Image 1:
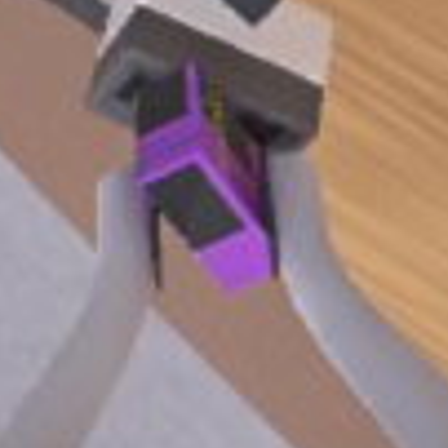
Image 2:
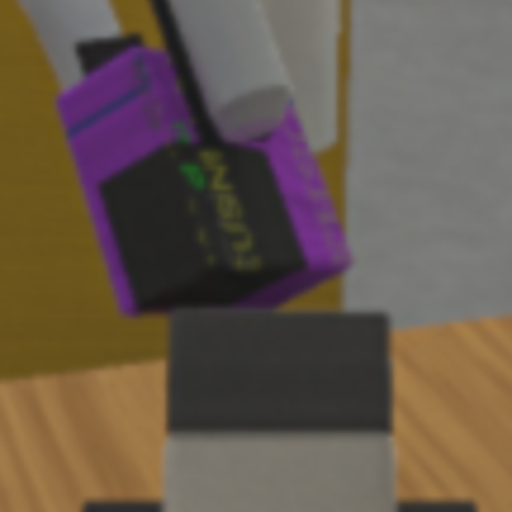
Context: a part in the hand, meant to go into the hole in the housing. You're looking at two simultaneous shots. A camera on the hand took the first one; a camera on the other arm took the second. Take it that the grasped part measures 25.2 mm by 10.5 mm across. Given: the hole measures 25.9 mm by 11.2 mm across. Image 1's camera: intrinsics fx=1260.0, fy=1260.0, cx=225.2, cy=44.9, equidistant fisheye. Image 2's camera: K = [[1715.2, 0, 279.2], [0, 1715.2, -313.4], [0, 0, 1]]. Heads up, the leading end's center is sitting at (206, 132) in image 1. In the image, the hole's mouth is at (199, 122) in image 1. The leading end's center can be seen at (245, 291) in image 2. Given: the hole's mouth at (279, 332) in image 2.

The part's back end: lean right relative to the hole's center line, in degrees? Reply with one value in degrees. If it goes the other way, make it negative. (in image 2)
-20
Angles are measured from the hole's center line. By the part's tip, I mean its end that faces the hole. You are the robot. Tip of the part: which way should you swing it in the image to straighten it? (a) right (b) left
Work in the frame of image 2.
b
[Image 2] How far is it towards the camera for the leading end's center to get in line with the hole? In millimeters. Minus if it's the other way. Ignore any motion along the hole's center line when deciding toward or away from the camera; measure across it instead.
0.5
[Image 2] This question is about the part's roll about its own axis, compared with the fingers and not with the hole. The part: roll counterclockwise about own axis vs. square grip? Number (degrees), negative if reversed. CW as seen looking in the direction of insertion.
26
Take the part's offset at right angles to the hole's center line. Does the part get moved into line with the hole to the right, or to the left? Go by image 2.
right
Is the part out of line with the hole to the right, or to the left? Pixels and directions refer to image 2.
left
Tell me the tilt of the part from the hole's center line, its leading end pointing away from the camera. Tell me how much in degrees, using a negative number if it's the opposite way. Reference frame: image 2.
-5
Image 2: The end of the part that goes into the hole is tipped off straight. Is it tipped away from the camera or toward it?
toward
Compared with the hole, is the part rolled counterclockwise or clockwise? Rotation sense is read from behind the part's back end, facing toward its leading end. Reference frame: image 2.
Clockwise
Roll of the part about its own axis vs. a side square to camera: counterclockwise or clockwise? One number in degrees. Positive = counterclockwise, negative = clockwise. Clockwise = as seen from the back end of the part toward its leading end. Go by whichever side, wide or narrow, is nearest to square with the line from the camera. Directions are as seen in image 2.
-31
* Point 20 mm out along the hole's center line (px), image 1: (175, 230)
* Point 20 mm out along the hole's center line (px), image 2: (279, 115)
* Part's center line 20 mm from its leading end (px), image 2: (177, 96)
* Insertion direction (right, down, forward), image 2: [0.00, 0.89, -0.45]
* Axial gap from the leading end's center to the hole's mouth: 3.7 mm
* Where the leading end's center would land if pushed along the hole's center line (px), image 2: (245, 333)
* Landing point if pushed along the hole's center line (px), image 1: (210, 113)
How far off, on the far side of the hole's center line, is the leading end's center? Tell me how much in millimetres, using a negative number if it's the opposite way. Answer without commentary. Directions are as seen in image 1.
-2.9
